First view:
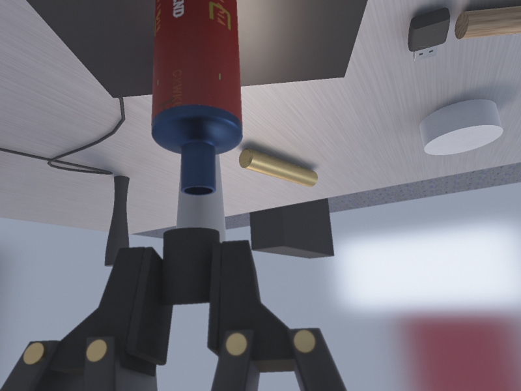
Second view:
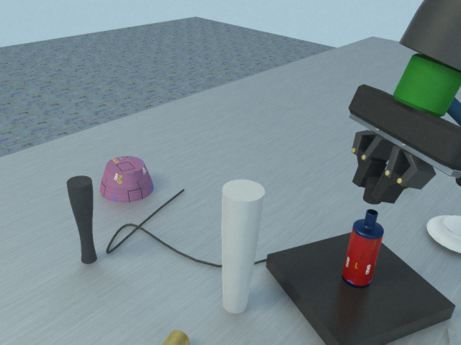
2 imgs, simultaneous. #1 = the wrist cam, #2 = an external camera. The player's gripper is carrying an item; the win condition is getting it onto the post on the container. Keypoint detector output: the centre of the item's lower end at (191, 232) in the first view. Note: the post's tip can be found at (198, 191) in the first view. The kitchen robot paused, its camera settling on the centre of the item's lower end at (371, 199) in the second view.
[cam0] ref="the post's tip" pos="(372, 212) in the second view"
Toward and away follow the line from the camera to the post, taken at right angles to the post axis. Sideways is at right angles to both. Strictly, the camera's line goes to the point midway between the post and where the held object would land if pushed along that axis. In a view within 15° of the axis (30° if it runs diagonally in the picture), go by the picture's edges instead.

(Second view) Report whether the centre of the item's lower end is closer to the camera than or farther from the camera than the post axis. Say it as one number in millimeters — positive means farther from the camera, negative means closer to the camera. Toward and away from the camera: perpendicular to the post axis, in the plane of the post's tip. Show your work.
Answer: The second view: leading end at (371, 199), post at (372, 212)
The first view: leading end at (191, 232), post at (198, 191)
Let g be the gap along the axis, d the offset away from the second view's camera, and s the offset to the right in the second view
s ≈ -3.0 mm
In the second view it looks 11.3 mm out along the axis: 0.85 g + 0.52 d = 11.3
In the first view it looks -2.2 mm across the axis (right is positive): -0.84 d + 0.54 s = -2.2
Solving: g = 12.9 mm, d = 0.7 mm
Final answer: 0.7
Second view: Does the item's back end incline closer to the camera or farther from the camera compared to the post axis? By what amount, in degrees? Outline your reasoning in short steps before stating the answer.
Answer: Leading end at (371, 199)
20 mm back along its center line: (376, 181)
If it were straight, that would be at (376, 181)
The difference has a component of 0.0 px farther from the camera
At about 0.5 px/mm, that's 0.0 / 0.5 = 0.0 mm
Its back end leans asin(0.0 / 20) = 0° that way
Final answer: 0 deg
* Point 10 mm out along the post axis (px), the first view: (198, 221)
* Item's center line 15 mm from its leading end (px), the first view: (191, 281)
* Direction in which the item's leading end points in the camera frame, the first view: [-0.05, -0.97, 0.26]
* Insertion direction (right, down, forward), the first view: [-0.05, -0.97, 0.26]
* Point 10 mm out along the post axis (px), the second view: (374, 203)
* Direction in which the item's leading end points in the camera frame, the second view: [-0.05, 0.87, 0.49]
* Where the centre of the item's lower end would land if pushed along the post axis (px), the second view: (369, 211)
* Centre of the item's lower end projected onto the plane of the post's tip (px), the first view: (191, 193)
